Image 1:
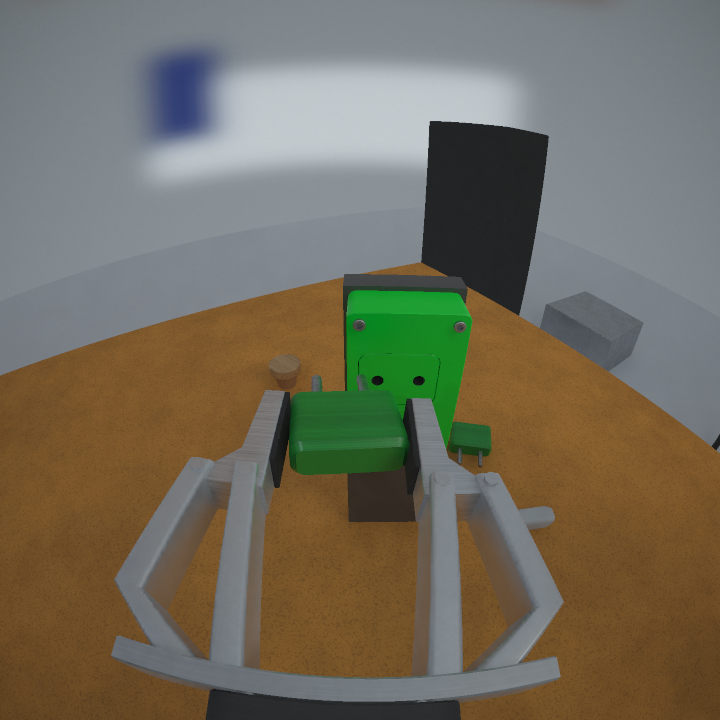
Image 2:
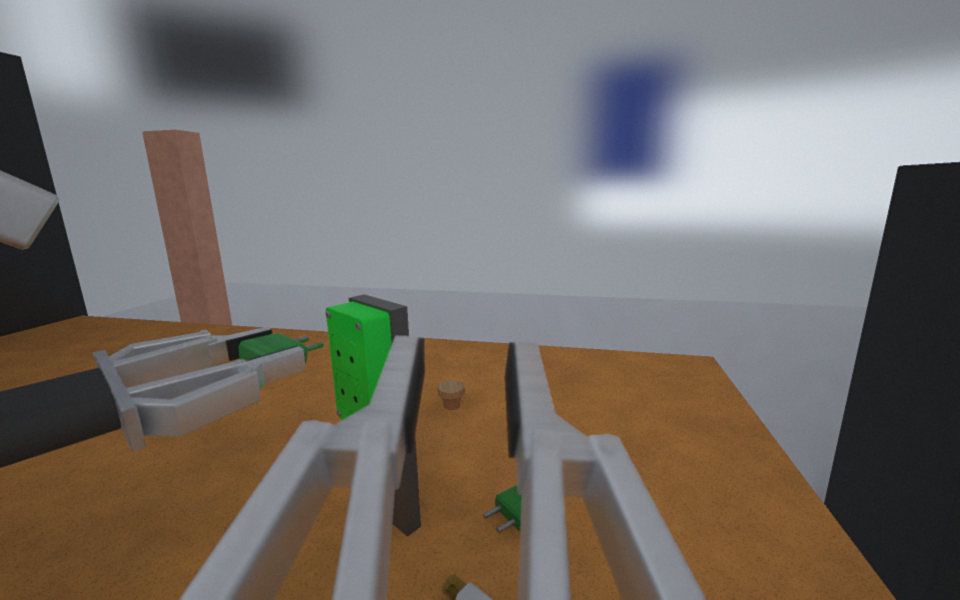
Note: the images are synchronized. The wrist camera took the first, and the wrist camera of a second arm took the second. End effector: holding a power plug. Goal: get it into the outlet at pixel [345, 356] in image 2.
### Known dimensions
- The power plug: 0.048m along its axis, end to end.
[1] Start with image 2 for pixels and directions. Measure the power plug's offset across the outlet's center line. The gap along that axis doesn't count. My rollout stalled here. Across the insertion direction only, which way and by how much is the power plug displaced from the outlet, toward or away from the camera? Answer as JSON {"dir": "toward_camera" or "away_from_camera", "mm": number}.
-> {"dir": "away_from_camera", "mm": 21.4}
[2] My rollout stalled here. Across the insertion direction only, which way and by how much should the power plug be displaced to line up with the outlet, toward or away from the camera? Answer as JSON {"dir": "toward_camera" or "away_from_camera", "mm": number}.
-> {"dir": "toward_camera", "mm": 21.4}
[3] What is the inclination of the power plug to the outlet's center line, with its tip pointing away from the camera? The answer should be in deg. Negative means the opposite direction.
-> 8.2
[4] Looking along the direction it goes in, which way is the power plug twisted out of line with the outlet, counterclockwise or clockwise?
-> It's twisted 3.1° clockwise out of line.
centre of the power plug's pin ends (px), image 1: (338, 378)
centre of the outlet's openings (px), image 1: (398, 380)
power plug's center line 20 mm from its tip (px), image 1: (343, 407)
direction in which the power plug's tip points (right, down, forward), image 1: [-0.12, -0.52, 0.85]
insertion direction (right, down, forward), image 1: [0.01, -0.57, 0.82]
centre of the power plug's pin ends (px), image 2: (315, 341)
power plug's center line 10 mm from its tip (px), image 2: (303, 344)
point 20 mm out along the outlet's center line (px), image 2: (319, 364)
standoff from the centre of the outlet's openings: 9.5 mm
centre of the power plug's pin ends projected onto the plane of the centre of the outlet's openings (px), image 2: (326, 338)
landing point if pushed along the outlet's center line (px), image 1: (340, 365)
